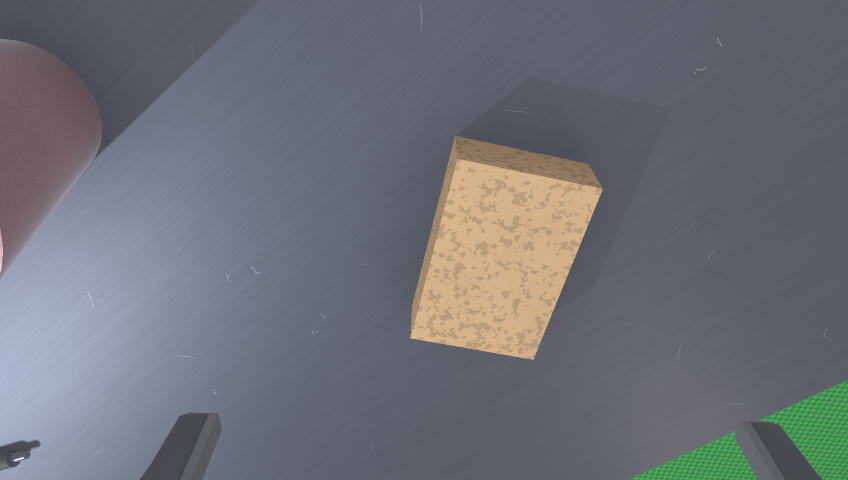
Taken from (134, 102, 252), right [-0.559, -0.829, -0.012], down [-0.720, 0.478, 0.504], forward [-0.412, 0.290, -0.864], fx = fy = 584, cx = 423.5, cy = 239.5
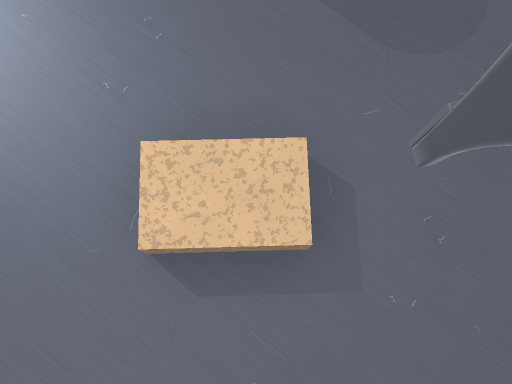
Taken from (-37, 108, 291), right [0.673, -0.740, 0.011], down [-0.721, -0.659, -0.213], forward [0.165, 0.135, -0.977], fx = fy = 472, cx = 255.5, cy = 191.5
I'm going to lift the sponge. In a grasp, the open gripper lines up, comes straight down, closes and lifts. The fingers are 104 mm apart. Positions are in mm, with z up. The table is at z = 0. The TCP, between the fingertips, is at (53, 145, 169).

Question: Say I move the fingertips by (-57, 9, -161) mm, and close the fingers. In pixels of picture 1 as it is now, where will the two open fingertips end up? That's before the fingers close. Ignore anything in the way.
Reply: (393, 240) and (608, 243)

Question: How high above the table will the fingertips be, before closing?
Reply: 7 mm

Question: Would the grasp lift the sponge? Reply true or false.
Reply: true

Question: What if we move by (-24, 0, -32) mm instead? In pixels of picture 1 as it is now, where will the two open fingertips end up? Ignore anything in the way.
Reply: (320, 381) and (712, 387)

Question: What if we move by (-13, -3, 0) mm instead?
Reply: (274, 452) and (770, 460)
